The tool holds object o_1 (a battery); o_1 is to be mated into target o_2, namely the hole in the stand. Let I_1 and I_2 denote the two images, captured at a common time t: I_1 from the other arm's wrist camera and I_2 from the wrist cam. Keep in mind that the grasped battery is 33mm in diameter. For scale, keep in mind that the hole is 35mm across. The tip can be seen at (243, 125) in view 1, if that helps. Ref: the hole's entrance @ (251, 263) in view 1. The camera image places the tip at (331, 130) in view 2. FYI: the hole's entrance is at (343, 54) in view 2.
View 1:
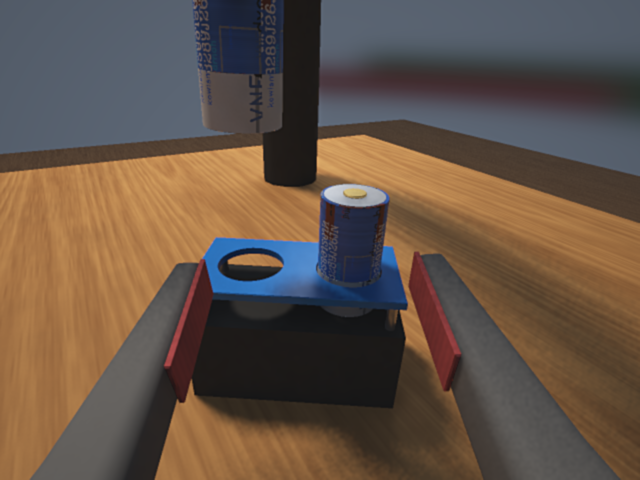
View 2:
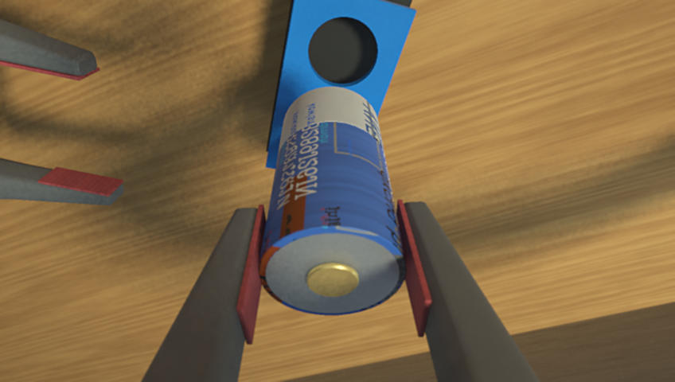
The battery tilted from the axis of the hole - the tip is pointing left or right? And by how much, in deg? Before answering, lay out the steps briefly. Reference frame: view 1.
Tip at (243, 125)
30 mm back along its center line: (240, 46)
If it were straight, that would be at (238, 45)
The difference has a component of 1.6 px right
At about 2.62 px/mm, that's 1.6 / 2.62 = 0.6 mm
Its tail end leans asin(0.6 / 30) = 1° that way, so its tip points left
Answer: left, 1 degree
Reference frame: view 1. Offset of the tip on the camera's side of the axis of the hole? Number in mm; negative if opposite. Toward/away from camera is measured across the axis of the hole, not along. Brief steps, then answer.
View 1: tip at (243, 125), hole at (251, 263)
View 2: tip at (331, 130), hole at (343, 54)
Let g be the gap along the axis, d the offset away from view 1's camera, and s the offset to the right in view 1
s ≈ -0.1 mm
In view 1 it looks 58.9 mm out along the axis: 0.86 g + 0.51 d = 58.9
In view 2 it looks -7.8 mm across the axis (right is positive): 0.99 d - 0.17 s = -7.8
Solving: g = 73.2 mm, d = -7.9 mm
Answer: +7.9
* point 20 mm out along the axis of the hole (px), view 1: (249, 229)
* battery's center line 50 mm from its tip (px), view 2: (332, 240)
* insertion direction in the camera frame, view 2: [-0.04, -0.65, 0.76]
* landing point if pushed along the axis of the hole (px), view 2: (327, 53)
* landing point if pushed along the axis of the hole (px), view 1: (251, 271)
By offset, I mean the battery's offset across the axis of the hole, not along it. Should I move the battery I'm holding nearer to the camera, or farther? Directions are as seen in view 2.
I should move it farther.
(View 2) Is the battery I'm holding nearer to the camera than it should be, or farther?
It's nearer than it should be.
